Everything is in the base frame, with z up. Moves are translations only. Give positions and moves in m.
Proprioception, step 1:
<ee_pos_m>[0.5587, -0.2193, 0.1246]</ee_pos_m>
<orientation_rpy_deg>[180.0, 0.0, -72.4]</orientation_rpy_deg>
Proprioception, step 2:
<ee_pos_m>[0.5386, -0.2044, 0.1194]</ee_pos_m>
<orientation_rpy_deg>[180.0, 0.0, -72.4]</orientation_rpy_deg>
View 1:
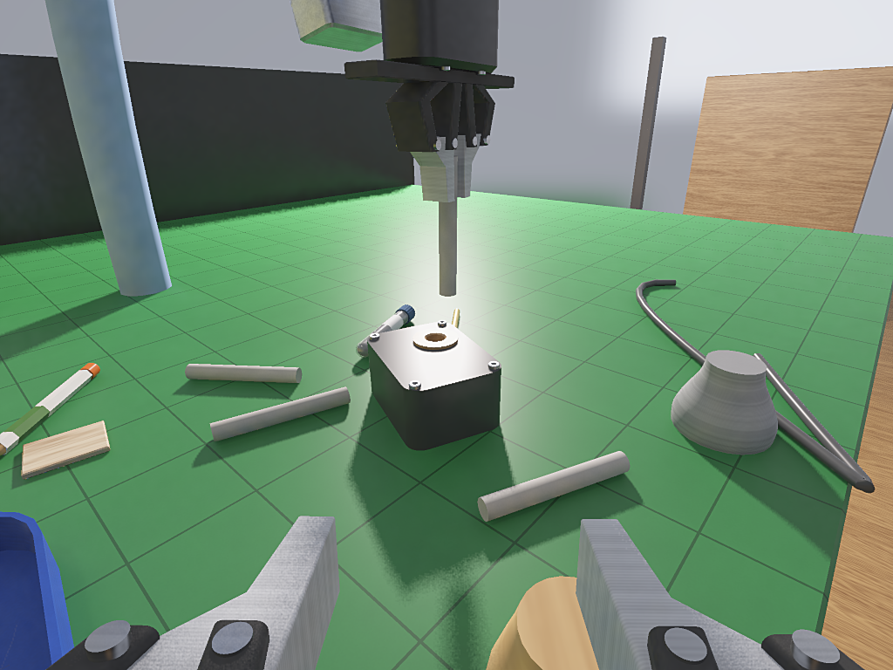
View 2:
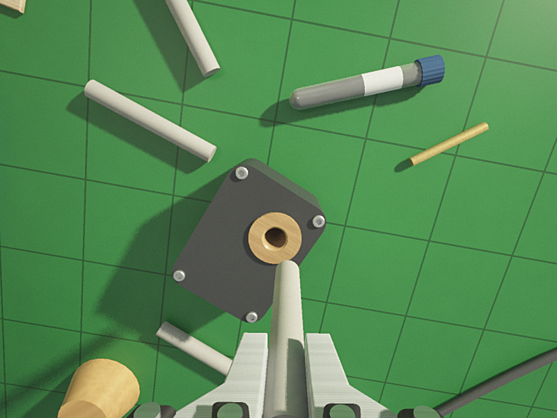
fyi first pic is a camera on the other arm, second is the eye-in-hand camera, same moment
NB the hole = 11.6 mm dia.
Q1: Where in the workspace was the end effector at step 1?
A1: [0.5587, -0.2193, 0.1246]
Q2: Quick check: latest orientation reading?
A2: [180.0, 0.0, -72.4]
